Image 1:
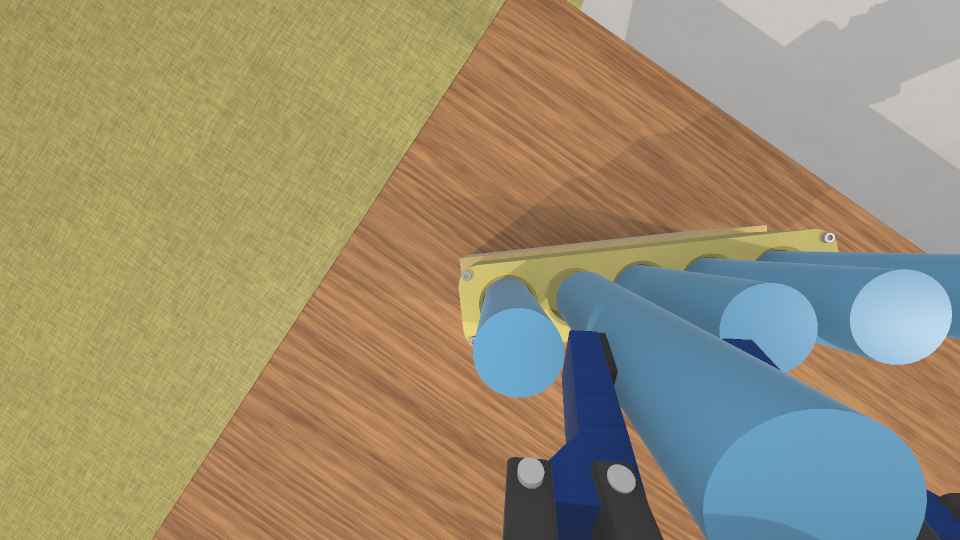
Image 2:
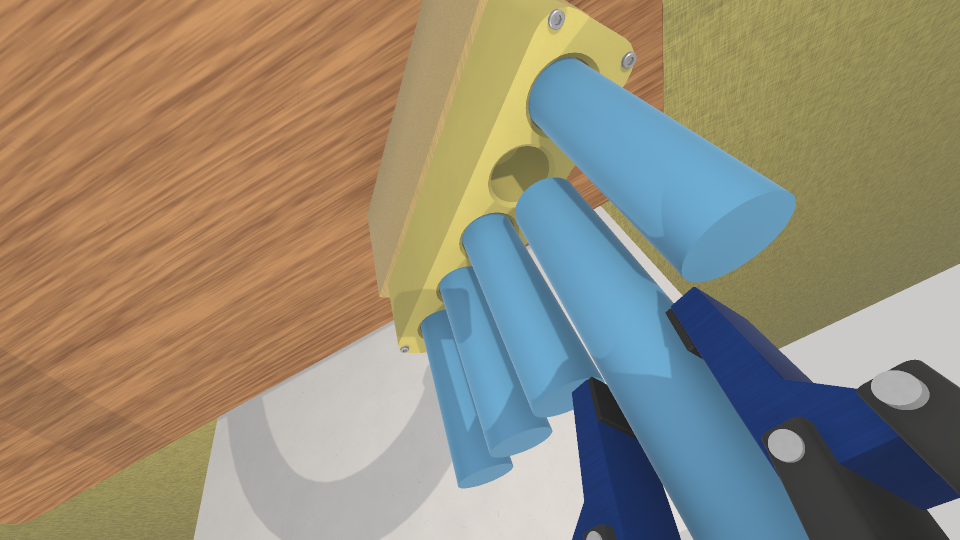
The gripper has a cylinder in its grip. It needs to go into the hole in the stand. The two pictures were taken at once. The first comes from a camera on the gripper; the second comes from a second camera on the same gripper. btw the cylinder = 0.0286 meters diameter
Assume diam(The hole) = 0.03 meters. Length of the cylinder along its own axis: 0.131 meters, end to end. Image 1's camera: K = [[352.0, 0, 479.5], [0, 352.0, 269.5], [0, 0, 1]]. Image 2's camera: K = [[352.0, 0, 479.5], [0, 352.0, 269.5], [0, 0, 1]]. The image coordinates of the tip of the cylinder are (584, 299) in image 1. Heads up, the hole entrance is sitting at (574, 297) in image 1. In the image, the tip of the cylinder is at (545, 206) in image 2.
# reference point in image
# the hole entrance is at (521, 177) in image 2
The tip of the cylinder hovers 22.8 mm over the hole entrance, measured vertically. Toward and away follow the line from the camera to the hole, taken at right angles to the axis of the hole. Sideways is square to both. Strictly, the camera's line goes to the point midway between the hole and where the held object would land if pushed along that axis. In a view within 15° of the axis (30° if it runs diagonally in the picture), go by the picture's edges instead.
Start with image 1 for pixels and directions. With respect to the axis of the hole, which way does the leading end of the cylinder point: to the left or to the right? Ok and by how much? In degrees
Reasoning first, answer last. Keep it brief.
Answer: Leading end at (584, 299)
50 mm back along its center line: (617, 328)
If it were straight, that would be at (619, 320)
The difference has a component of 1.7 px to the left
At about 2.81 px/mm, that's 1.7 / 2.81 = 0.6 mm
Its tail end leans asin(0.6 / 50) = 1° that way, so its leading end points to the right
Final answer: 1° right
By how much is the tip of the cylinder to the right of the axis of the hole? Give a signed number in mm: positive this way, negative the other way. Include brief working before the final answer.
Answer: Leading end at (584, 299), hole at (574, 297)
Gap along the axis ≈ 22.8 mm
Pushed straight in, it lands at (574, 293)
Its miss has a component of 0.1 px to the right
Scale that way ≈ 1.78 px/mm
Offset = 0.1 / 1.78 = 0.1 mm
Final answer: 0.1
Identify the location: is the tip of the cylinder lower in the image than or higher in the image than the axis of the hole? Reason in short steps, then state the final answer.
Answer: Leading end at (584, 299), hole at (574, 297)
Gap along the axis ≈ 22.8 mm
Pushed straight in, it lands at (574, 293)
Its miss has a component of 4.4 px toward the top of the picture
Scale that way ≈ 1.75 px/mm
Offset = 4.4 / 1.75 = 2.5 mm
Final answer: higher
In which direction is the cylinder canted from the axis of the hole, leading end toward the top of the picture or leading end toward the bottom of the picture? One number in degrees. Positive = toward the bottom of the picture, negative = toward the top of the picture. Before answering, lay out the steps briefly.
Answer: Leading end at (584, 299)
50 mm back along its center line: (617, 328)
If it were straight, that would be at (619, 320)
The difference has a component of 8.8 px toward the bottom of the picture
At about 2.72 px/mm, that's 8.8 / 2.72 = 3.2 mm
Its tail end leans asin(3.2 / 50) = 4° that way, so its leading end points toward the top of the picture
Final answer: -4
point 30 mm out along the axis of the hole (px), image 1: (588, 306)
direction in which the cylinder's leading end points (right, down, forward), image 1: [0.06, -0.13, 0.99]
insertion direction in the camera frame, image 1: [0.05, -0.07, 1.00]
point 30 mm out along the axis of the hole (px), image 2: (548, 215)
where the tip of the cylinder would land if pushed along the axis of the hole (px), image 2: (525, 179)
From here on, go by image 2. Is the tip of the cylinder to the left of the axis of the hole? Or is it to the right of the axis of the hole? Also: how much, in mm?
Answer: 1.0 mm right
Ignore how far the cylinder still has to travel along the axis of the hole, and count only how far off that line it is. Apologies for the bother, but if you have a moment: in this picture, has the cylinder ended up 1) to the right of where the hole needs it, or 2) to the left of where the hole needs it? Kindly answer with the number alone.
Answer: 1
